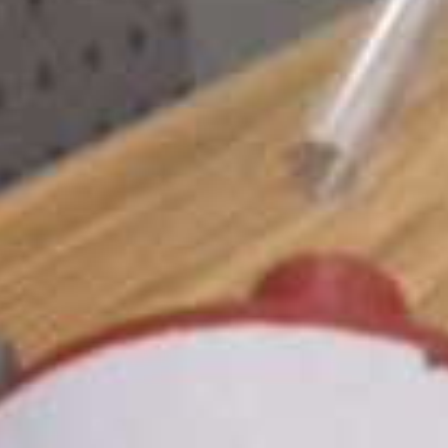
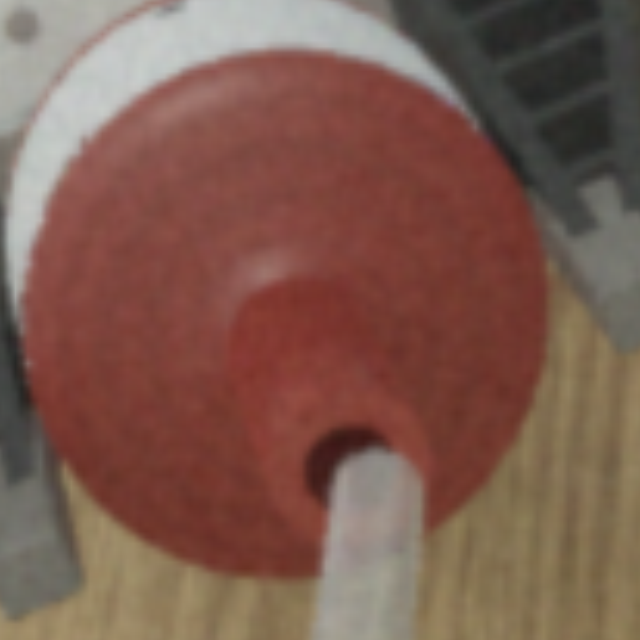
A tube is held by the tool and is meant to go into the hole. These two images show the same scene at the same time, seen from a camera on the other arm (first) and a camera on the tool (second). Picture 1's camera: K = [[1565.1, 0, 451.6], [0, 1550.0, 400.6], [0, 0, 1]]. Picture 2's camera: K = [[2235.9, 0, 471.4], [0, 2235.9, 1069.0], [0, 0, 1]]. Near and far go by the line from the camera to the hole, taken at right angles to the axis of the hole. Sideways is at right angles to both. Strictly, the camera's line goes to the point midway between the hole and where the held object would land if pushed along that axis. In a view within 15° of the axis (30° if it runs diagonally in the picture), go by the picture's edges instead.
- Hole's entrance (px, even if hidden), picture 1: [327, 317]
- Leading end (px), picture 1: [320, 171]
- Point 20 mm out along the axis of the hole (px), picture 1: [341, 203]
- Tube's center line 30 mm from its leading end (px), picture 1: [400, 28]
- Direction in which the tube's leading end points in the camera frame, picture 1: [-0.25, 0.67, -0.70]
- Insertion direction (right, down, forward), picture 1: [-0.01, 0.66, -0.75]
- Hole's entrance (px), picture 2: [350, 470]
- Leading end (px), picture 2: [379, 492]
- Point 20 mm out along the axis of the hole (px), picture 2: [390, 562]
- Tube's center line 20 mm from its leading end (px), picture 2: [366, 608]
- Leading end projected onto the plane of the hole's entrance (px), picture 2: [344, 413]
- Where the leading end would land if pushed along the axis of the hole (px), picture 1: [307, 272]
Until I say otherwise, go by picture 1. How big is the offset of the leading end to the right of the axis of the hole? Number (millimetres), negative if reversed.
-2.5
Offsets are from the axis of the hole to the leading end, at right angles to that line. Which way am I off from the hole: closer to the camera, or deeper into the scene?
Closer to the camera.
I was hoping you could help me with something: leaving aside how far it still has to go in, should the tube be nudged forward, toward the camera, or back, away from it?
back
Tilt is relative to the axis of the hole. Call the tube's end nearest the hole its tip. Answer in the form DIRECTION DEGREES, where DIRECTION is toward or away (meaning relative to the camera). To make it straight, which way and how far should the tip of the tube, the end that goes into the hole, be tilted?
toward 5
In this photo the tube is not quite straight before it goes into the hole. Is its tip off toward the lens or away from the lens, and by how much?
Away from the lens, 5°
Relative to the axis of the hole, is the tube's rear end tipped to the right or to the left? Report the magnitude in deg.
Right, 13 degrees
